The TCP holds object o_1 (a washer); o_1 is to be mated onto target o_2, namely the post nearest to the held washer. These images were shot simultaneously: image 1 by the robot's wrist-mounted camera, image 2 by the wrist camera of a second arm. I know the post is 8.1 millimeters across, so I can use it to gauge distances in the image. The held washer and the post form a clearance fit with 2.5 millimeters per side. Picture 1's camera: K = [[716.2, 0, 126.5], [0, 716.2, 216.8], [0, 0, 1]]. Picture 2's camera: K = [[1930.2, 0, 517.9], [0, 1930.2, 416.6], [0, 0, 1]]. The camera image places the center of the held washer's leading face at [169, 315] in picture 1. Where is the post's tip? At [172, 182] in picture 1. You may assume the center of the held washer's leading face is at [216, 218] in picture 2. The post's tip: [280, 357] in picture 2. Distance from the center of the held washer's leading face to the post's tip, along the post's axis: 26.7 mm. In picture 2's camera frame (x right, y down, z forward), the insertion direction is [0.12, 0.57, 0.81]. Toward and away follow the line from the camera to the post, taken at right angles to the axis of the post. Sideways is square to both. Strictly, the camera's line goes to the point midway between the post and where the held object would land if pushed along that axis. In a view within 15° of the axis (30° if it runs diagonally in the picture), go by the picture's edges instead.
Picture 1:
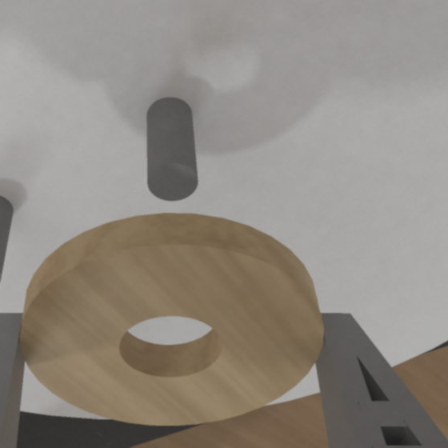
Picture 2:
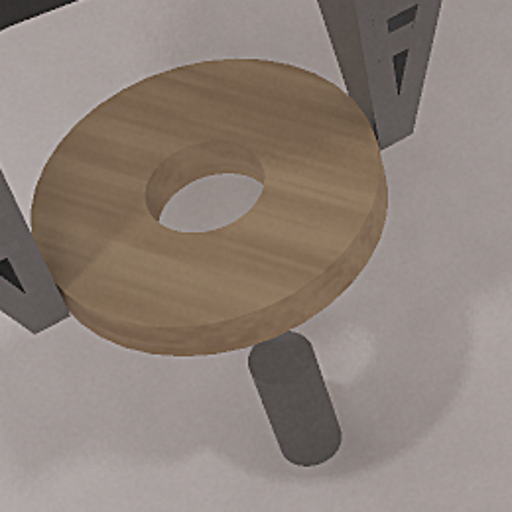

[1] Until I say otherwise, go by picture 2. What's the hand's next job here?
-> It's lined up and straight, so guide it straight on.
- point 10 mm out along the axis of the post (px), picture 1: [174, 226]
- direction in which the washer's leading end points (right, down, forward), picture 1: [0.01, -0.70, 0.72]
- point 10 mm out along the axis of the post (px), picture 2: [261, 306]
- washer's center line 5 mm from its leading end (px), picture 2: [205, 187]
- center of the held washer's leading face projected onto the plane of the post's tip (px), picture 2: [270, 362]
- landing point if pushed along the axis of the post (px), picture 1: [164, 182]
